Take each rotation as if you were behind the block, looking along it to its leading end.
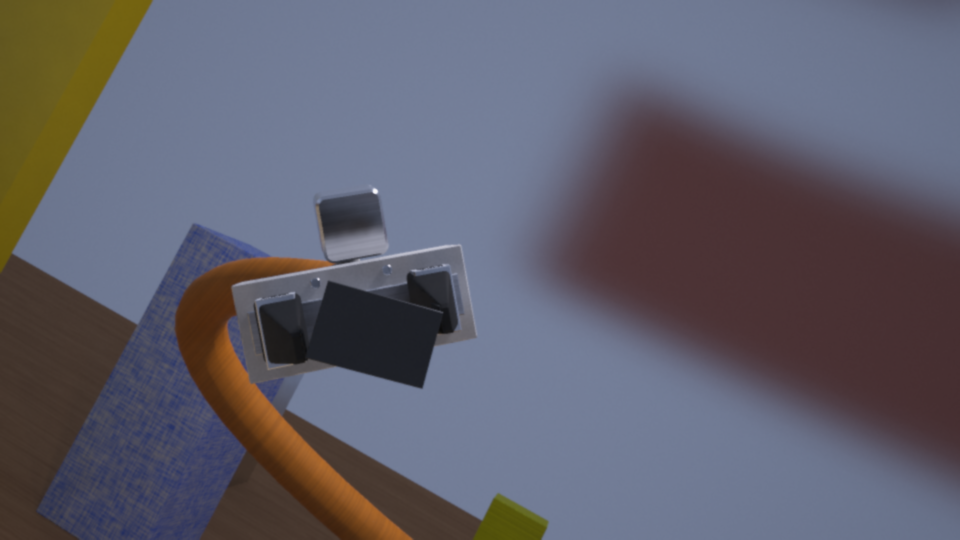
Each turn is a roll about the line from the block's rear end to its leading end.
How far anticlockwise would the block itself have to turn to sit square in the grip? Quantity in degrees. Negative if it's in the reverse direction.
-27
